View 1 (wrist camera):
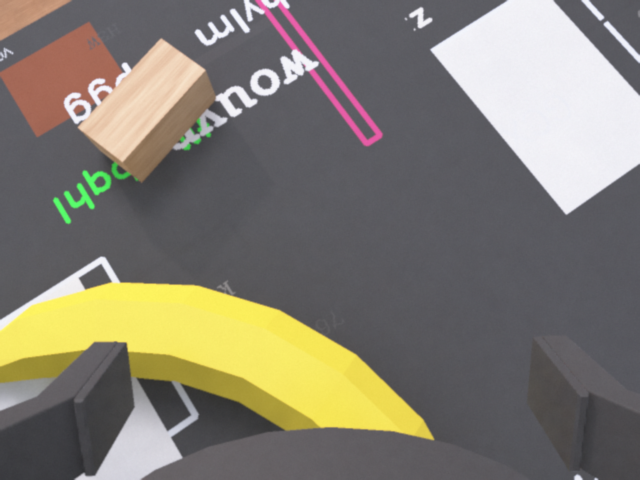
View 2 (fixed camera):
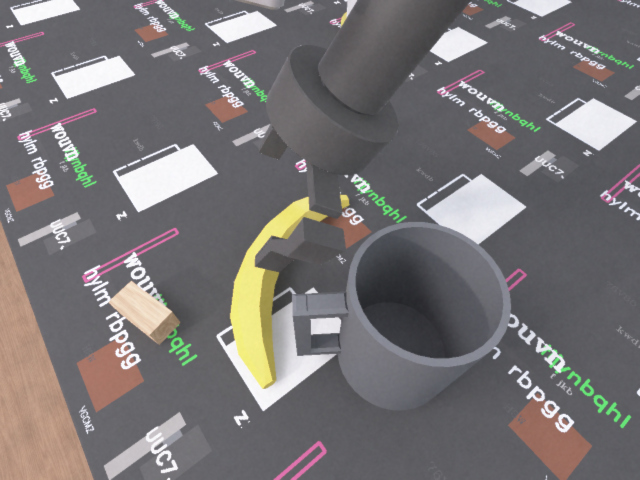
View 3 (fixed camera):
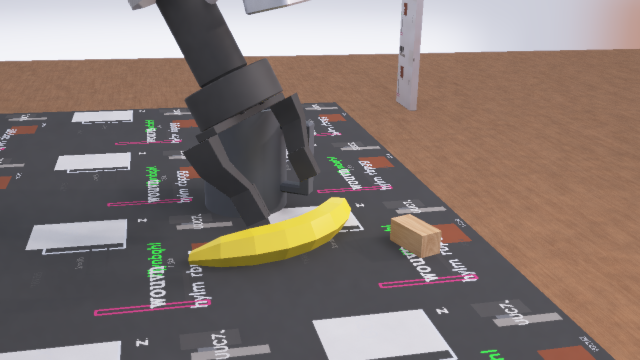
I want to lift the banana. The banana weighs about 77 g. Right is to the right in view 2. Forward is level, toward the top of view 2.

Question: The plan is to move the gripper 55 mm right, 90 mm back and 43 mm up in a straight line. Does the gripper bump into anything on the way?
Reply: Yes
